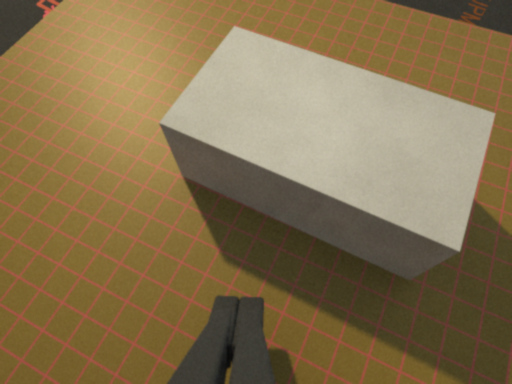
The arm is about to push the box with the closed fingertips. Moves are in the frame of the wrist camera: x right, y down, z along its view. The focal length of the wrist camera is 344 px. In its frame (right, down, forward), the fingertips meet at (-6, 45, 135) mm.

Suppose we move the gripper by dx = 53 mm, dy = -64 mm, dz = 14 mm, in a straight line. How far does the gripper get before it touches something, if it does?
About 40 mm

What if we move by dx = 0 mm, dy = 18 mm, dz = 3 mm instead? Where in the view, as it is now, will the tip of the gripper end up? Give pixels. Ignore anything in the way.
(239, 350)
